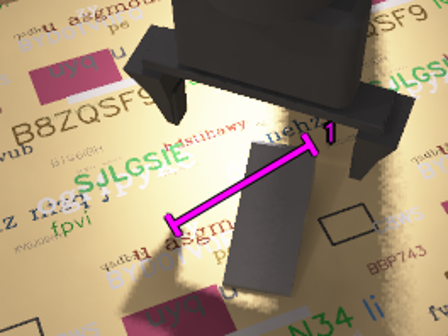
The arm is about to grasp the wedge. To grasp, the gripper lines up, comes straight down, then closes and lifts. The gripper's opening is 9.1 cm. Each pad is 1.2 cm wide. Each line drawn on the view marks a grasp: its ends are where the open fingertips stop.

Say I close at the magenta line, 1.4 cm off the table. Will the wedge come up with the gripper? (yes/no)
no
